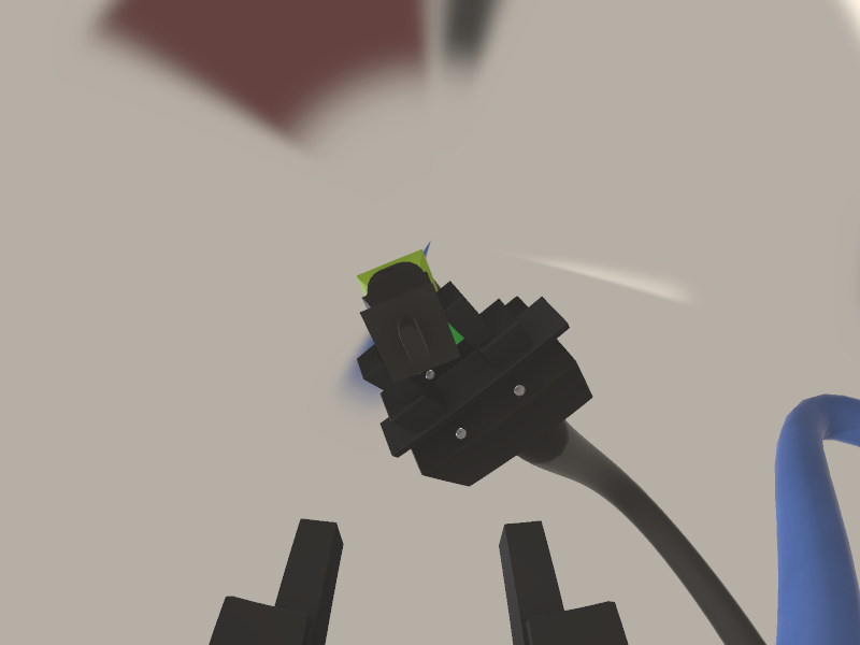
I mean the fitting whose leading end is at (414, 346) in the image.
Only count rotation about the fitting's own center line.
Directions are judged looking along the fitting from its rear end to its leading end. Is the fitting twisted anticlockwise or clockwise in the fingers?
anticlockwise
